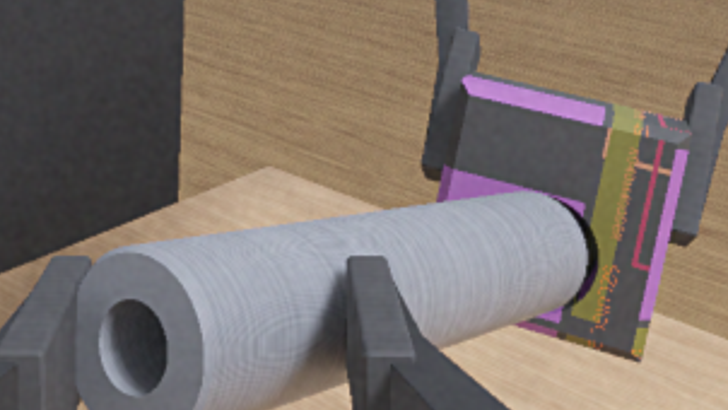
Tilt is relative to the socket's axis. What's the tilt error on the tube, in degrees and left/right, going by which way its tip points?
20° right

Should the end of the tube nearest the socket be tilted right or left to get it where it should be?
left

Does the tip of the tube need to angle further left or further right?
Further left

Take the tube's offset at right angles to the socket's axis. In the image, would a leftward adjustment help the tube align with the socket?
No

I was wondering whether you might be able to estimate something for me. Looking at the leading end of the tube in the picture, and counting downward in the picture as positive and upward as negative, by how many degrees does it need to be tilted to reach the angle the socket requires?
-5°

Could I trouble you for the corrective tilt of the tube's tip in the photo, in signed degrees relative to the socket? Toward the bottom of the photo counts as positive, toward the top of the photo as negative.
-5°

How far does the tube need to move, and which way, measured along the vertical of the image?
1.8 mm toward the bottom
